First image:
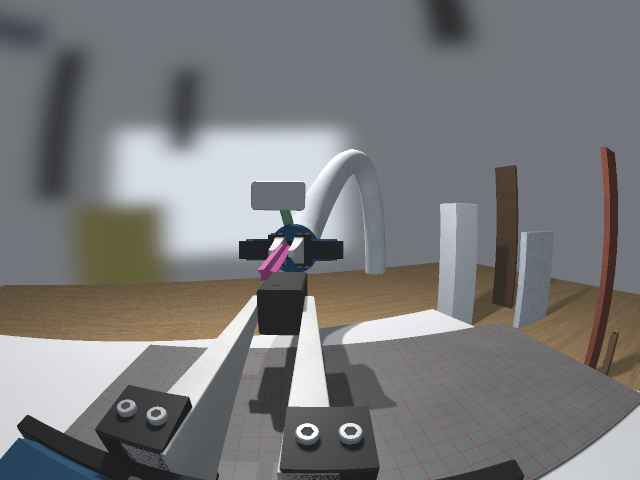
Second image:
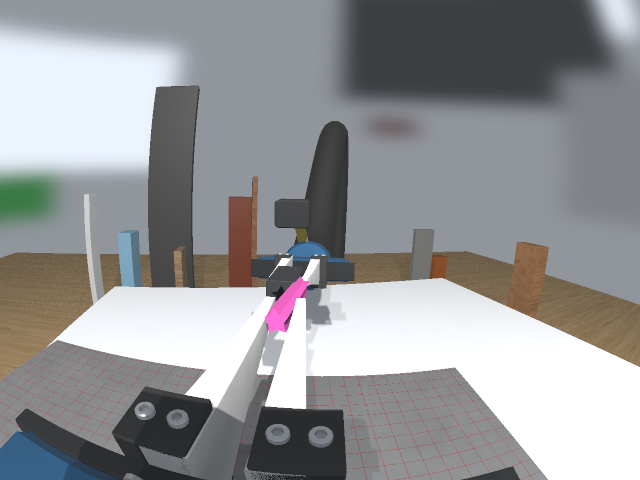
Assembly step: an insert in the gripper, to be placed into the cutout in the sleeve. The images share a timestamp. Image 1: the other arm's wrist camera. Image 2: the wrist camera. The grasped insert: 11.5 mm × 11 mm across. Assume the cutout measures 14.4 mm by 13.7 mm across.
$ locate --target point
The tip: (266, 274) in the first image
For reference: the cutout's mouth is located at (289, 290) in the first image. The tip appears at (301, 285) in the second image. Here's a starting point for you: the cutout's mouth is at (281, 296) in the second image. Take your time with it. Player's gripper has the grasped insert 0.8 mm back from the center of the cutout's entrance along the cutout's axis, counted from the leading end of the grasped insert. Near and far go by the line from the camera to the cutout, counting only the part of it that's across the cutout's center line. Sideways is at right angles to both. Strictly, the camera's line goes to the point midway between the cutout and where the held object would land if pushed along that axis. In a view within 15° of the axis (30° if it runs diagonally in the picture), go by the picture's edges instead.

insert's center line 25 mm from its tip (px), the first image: (274, 263)
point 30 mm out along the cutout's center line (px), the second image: (272, 313)
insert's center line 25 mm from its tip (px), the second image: (295, 293)
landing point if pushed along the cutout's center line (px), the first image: (266, 274)
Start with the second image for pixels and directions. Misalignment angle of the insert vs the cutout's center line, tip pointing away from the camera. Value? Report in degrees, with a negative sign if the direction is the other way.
4
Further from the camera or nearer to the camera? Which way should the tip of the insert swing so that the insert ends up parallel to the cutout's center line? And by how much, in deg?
4° nearer
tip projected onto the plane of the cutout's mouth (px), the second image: (301, 284)
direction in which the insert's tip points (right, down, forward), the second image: [0.08, -0.05, 1.00]
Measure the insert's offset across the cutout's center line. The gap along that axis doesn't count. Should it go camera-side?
No.
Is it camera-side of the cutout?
Yes.
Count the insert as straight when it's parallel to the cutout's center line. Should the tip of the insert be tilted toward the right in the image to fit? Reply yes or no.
no
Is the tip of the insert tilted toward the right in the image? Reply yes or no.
yes
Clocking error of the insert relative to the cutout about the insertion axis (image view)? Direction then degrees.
CCW 8 deg
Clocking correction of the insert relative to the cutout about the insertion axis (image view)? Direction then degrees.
CW 8 deg
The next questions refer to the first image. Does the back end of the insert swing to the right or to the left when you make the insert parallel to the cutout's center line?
left
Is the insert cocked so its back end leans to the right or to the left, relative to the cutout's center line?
right
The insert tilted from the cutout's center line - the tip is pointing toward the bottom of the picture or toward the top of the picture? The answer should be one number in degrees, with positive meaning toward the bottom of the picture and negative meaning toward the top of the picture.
6
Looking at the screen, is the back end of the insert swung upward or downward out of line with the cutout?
upward
